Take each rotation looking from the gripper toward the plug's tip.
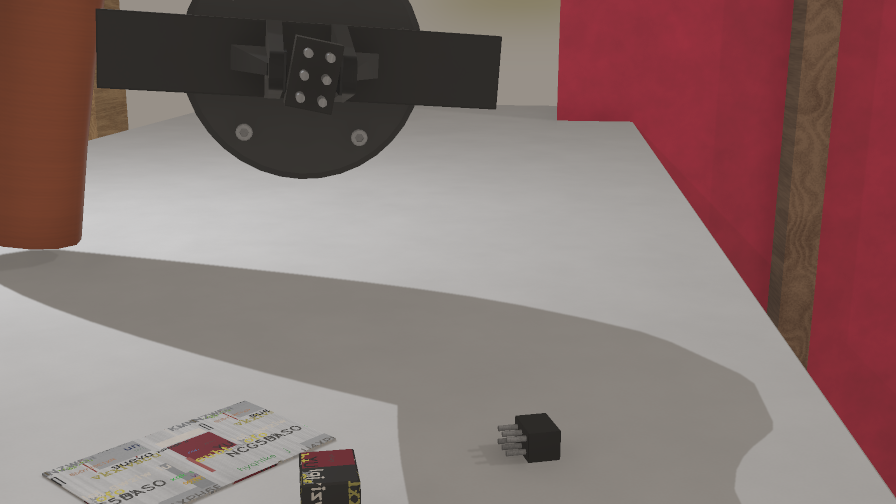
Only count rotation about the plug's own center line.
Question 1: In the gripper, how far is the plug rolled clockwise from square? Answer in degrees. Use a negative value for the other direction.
-9
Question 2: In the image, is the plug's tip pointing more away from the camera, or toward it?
toward
